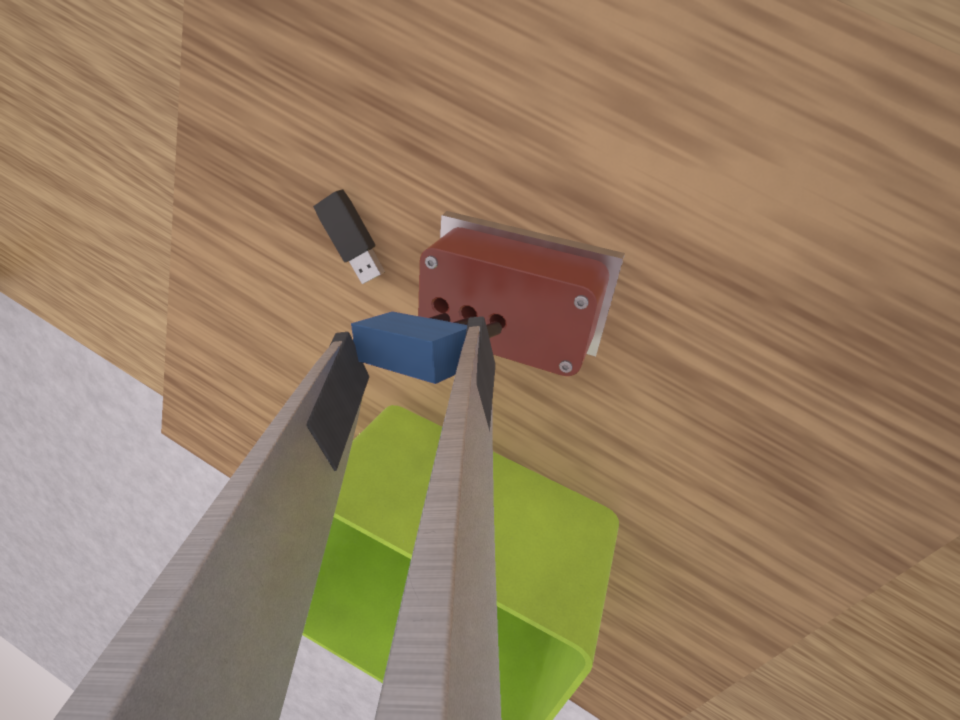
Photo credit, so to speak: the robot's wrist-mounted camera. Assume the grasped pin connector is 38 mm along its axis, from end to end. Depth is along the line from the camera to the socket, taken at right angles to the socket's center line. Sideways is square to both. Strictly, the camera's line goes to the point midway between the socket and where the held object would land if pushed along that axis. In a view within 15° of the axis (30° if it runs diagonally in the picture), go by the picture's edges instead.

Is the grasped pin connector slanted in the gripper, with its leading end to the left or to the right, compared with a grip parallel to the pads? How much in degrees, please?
31° right
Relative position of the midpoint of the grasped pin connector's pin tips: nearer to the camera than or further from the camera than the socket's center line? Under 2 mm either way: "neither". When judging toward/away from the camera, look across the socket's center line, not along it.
nearer
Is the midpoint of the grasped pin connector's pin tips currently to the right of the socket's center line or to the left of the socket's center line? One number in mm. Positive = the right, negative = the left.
2.7
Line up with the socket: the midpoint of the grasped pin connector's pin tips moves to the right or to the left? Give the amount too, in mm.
2.7 mm left
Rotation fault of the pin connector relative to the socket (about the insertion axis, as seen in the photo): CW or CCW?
CCW
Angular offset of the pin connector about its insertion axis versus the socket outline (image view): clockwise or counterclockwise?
counterclockwise
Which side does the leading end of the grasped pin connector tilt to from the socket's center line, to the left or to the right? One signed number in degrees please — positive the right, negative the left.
20
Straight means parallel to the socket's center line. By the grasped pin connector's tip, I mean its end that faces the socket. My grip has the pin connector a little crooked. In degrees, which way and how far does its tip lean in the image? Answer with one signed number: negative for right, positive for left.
-20°
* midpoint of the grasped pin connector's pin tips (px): [470, 323]
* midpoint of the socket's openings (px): [468, 314]
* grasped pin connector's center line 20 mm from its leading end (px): [430, 337]
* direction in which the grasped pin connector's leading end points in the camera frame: [0.64, -0.29, 0.71]
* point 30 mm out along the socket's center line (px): [434, 352]
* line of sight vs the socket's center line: 36°
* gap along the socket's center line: 14.4 mm
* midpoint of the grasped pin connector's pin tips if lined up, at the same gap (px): [453, 331]
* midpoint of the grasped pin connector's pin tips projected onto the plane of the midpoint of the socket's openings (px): [484, 305]
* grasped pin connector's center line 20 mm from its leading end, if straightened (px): [446, 351]
